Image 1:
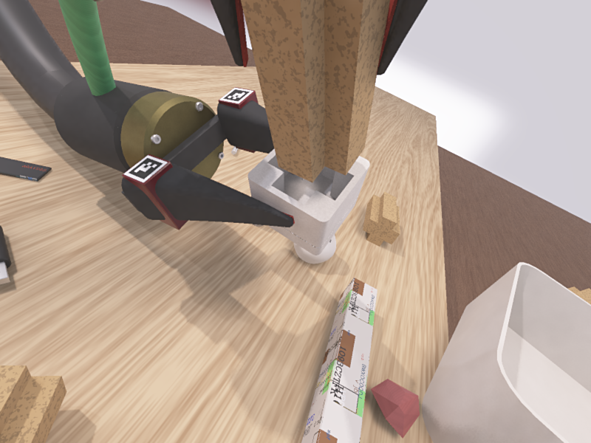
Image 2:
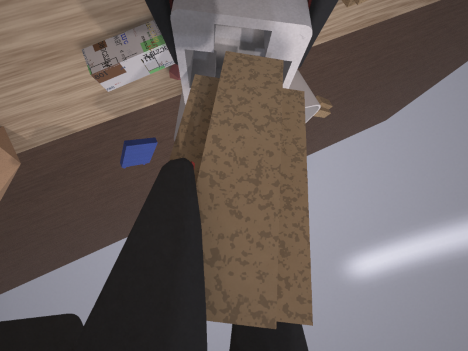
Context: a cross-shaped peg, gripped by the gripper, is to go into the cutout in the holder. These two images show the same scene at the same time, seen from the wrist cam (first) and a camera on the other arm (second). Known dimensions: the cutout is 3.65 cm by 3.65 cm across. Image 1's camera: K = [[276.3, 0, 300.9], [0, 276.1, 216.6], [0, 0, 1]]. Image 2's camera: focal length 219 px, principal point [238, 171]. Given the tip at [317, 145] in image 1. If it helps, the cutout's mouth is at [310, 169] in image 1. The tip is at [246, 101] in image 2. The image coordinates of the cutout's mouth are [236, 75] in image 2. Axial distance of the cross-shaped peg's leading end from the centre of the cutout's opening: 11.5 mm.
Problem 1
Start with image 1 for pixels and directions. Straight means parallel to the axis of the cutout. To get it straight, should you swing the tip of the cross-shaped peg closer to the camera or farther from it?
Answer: closer
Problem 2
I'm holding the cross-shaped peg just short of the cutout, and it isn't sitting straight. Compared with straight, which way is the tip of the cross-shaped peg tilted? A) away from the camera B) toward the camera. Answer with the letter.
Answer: A
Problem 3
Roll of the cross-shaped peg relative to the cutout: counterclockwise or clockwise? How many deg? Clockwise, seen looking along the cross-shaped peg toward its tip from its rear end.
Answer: 1 degree counterclockwise
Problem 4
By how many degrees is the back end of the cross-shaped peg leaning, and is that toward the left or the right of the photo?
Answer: 7°, toward the left.
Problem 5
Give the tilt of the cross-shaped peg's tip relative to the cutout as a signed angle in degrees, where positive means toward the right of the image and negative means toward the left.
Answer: +7°
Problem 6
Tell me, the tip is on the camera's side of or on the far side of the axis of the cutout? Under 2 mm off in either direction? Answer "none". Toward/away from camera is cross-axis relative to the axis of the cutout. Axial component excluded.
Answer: far side
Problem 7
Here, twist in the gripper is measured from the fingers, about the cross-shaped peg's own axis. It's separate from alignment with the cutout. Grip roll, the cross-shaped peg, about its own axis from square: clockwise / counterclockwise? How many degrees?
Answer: 31 degrees clockwise
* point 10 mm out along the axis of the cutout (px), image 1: [312, 153]
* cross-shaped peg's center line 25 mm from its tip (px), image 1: [316, 95]
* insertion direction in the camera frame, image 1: [-0.05, 0.53, 0.84]
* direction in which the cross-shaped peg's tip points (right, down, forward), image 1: [0.08, 0.49, 0.87]
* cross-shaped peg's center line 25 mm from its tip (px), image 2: [239, 162]
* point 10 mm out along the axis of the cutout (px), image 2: [236, 96]
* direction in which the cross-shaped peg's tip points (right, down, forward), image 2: [0.11, -0.88, 0.46]
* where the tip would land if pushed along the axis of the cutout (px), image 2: [246, 77]
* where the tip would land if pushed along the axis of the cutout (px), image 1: [315, 164]
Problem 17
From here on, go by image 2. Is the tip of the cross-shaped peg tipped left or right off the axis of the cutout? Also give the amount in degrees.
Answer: 5 degrees right
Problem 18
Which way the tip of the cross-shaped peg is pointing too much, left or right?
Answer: It points too much to the right.
